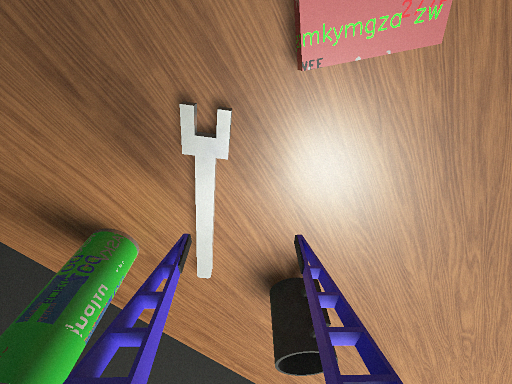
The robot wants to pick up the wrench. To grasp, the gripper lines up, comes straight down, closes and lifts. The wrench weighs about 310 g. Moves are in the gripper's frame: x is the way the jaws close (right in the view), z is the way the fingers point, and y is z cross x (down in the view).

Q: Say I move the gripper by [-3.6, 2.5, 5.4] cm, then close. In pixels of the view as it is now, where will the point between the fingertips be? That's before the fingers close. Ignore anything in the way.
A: [210, 217]

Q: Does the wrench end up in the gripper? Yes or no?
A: Yes
